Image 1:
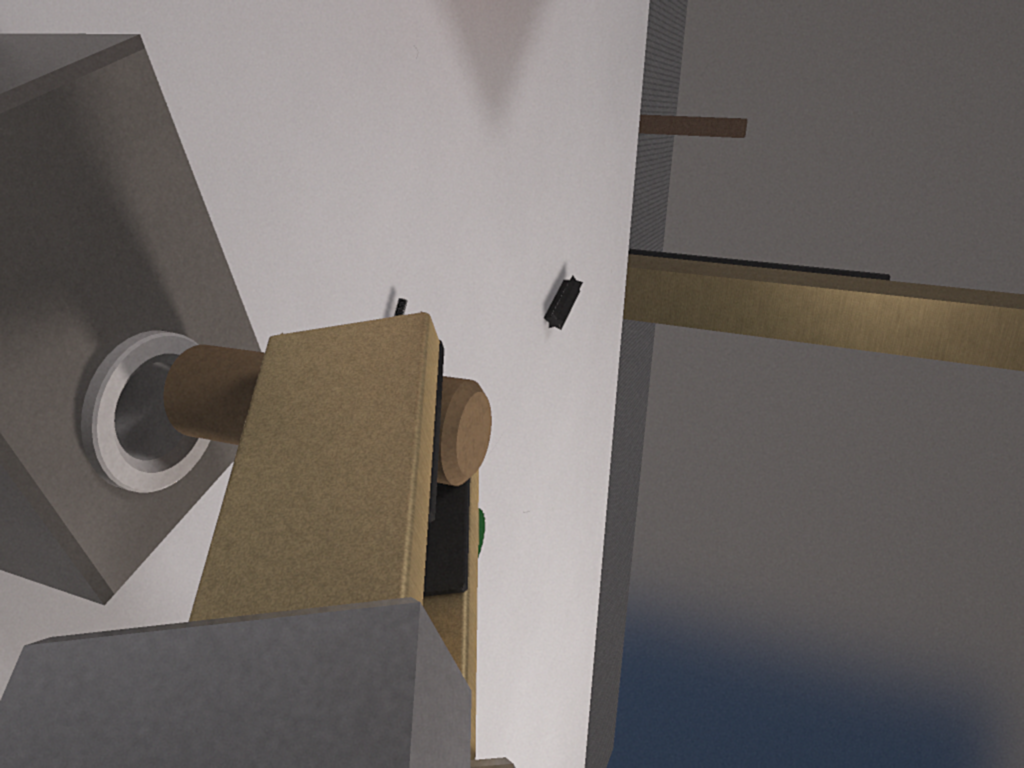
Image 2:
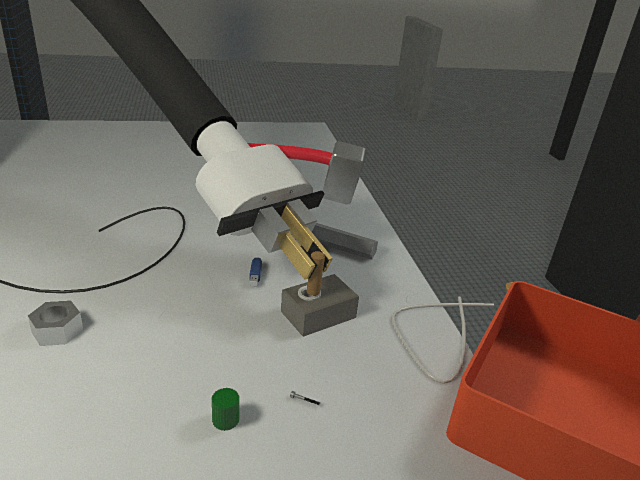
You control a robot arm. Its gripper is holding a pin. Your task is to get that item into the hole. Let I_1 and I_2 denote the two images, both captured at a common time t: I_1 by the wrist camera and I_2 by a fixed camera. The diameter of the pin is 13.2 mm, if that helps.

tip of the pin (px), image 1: x=192, y=389
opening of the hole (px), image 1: x=163, y=413
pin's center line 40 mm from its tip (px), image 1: x=443, y=429
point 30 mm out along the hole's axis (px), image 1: x=345, y=453
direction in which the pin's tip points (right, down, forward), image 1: [-0.93, -0.12, 0.35]
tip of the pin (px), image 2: x=313, y=292
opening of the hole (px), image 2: x=309, y=292
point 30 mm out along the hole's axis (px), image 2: x=311, y=266
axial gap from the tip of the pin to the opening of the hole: 1.9 mm
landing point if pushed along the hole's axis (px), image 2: x=312, y=294
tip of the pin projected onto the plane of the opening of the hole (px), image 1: x=182, y=387
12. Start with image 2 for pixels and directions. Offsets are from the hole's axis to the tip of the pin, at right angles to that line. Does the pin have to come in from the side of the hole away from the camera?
No
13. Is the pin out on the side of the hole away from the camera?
No
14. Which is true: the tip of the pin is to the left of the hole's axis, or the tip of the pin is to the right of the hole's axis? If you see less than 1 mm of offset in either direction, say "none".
right
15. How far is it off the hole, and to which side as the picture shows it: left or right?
3.5 mm to the right
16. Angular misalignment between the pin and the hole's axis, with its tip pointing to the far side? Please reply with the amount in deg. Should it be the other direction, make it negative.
0
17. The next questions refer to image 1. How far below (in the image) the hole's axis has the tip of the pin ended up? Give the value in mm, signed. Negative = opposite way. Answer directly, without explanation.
-4.1
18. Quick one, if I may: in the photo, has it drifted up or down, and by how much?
Up, 4.1 mm
